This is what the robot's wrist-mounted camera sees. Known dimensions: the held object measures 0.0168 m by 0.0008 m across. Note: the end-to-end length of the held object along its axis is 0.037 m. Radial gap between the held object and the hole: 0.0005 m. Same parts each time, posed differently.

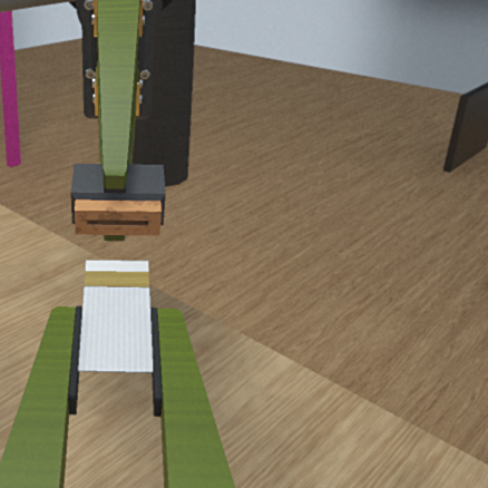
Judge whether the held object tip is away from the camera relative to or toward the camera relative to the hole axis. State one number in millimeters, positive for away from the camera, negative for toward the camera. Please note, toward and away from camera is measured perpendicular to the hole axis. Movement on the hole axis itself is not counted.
0.0

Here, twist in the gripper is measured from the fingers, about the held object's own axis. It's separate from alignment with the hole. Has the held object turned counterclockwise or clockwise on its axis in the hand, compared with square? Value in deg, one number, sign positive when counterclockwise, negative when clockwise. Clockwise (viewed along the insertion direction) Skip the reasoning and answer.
0

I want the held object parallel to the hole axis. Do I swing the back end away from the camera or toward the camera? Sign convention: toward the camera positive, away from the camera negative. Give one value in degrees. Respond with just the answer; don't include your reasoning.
0
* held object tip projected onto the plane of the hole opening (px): (117, 223)
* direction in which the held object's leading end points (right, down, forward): [0.03, -0.59, 0.81]

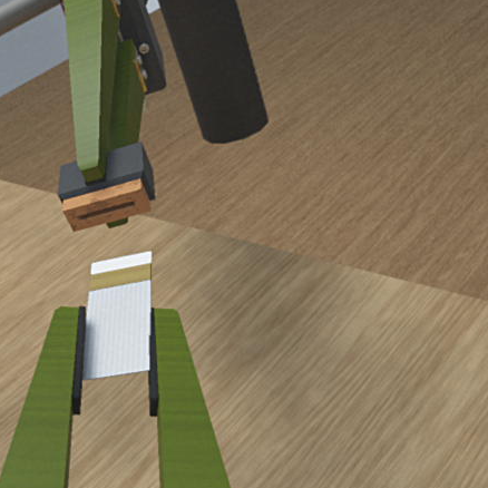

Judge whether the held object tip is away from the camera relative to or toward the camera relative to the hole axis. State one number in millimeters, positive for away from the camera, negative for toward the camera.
-3.4

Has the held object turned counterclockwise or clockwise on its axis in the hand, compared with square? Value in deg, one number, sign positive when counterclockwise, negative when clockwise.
+20

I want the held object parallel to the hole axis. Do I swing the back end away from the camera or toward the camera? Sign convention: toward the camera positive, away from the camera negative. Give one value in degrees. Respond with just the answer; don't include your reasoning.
+2
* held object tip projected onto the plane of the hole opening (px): (120, 202)
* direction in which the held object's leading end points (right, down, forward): [0.07, -0.65, 0.76]

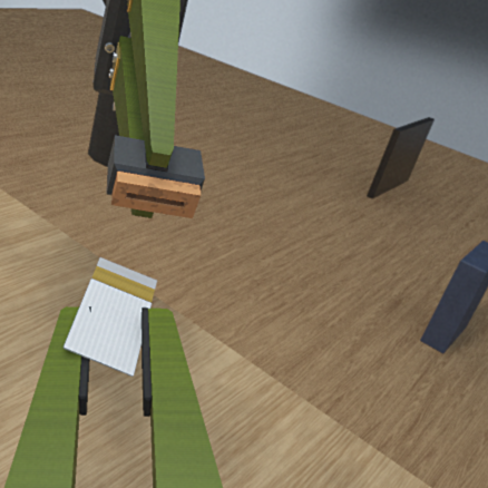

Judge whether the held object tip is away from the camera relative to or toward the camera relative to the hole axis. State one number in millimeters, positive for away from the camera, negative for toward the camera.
+5.3

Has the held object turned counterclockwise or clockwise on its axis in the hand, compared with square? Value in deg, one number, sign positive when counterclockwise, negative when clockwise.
-18

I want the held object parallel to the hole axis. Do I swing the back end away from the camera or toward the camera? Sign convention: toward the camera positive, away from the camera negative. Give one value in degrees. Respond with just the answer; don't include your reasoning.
-10
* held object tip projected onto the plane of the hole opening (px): (128, 214)
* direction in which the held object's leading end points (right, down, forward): [0.21, -0.46, 0.86]

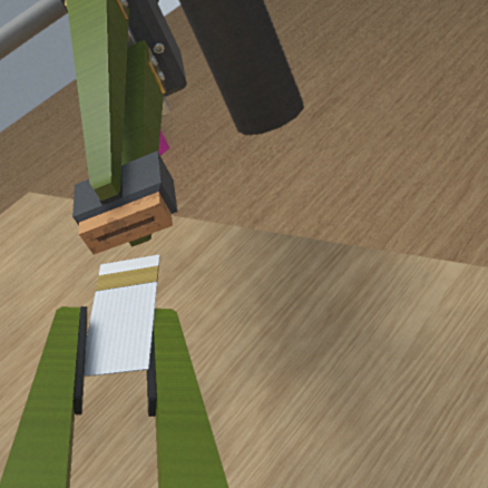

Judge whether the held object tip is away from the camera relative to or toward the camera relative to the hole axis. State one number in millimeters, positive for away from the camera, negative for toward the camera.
+2.1

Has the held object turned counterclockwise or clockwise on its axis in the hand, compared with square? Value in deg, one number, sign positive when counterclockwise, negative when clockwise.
+20

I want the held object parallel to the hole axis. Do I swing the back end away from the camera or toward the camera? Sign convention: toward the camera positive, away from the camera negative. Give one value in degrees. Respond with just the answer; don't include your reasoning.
-1
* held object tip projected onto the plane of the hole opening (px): (129, 235)
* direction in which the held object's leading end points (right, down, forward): [0.14, -0.61, 0.78]

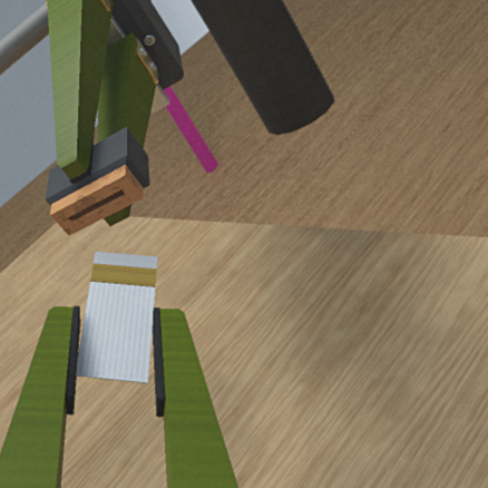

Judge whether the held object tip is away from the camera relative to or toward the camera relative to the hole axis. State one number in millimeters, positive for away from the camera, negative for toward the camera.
+6.8

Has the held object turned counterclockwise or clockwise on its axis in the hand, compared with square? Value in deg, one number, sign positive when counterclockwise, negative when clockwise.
0

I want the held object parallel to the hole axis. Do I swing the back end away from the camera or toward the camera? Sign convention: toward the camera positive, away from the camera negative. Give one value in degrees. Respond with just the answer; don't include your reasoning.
+9
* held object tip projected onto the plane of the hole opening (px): (126, 226)
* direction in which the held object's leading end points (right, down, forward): [0.12, -0.71, 0.70]
